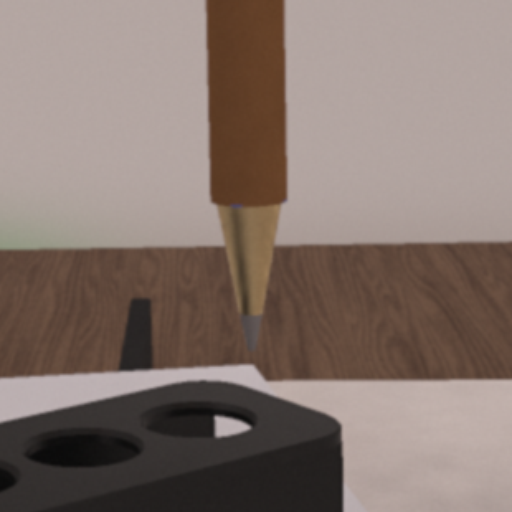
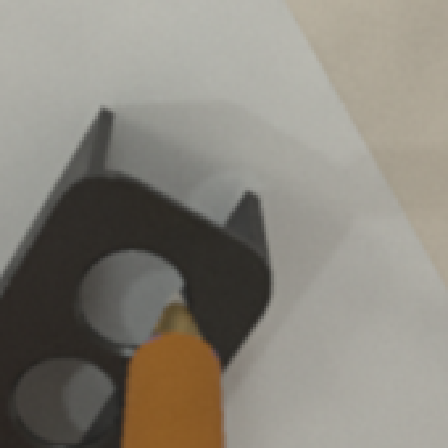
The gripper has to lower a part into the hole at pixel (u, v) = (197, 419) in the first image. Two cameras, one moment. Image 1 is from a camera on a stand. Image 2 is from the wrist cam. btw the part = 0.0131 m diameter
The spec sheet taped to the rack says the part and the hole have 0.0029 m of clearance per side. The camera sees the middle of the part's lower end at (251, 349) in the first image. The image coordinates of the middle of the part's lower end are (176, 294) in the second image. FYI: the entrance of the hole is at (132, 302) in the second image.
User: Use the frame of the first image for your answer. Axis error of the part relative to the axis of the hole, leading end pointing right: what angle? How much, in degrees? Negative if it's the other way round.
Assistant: 0
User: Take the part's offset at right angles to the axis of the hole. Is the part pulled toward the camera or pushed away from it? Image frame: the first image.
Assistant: pushed
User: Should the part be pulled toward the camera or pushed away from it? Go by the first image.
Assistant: pulled
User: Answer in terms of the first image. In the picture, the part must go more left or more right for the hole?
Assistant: More left
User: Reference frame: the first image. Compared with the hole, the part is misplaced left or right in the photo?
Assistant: Right
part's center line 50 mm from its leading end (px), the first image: (246, 63)
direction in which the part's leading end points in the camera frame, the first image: [0.04, 0.99, 0.15]
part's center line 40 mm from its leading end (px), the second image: (174, 423)
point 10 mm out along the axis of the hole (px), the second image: (130, 328)
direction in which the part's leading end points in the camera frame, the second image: [0.02, -0.38, 0.93]
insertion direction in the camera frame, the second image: [0.02, -0.38, 0.93]
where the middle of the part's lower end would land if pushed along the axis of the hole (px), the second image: (176, 267)
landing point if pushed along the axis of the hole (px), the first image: (252, 412)
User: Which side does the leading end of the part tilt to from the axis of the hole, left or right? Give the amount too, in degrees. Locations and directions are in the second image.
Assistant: 0 deg
